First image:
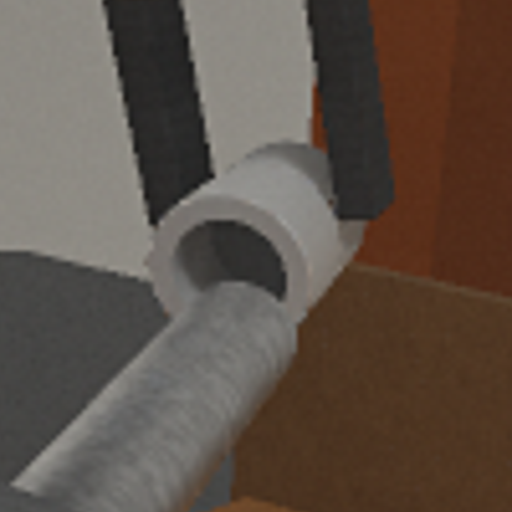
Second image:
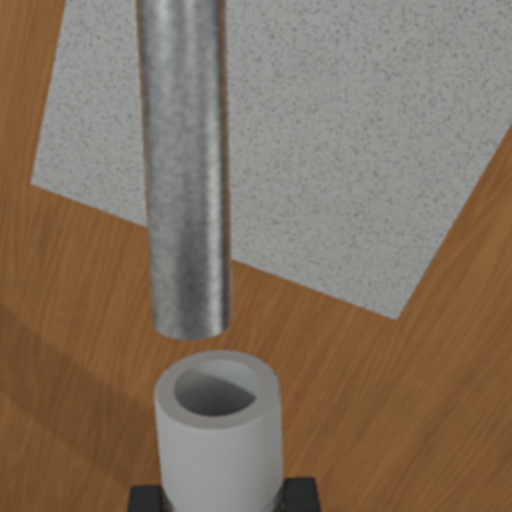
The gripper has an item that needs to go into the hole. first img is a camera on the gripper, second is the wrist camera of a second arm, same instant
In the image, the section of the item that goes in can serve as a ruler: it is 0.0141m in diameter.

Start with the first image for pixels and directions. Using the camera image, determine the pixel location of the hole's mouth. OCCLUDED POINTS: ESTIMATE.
(229, 275)
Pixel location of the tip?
(241, 334)
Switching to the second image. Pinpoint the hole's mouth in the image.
(217, 386)
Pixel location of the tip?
(192, 318)
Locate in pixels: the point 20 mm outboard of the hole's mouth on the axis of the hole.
(210, 282)
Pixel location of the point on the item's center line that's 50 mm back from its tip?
(182, 29)
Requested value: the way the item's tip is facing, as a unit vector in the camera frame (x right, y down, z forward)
[0.02, 0.97, 0.24]
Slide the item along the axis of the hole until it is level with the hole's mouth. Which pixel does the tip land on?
(196, 370)
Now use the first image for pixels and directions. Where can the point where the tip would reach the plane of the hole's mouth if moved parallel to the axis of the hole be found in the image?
(264, 308)
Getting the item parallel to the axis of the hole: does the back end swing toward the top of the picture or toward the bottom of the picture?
Up
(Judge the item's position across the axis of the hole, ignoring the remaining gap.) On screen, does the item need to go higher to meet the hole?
Yes
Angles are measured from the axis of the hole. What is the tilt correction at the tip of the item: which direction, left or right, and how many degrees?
Left, 1.6°
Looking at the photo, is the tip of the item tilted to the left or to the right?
To the right.
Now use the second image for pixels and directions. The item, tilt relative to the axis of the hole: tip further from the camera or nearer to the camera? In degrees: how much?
Nearer, 2.7°
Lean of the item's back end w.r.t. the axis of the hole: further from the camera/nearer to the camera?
Further
